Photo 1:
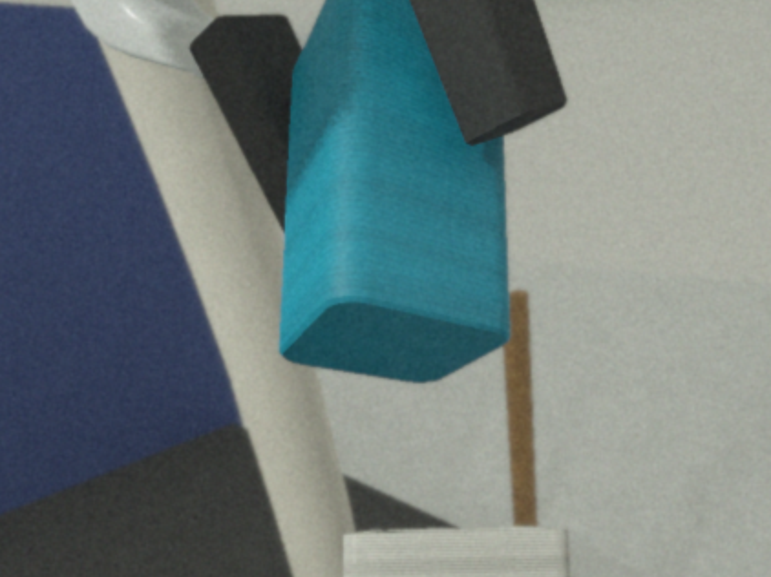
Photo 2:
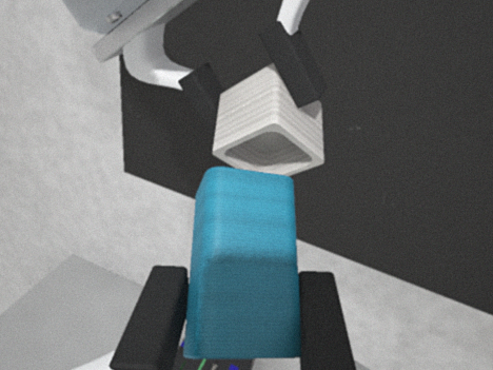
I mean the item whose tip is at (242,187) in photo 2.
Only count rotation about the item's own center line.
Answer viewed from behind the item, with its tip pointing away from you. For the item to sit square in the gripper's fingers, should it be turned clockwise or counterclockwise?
counterclockwise

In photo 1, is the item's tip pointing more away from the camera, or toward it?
toward
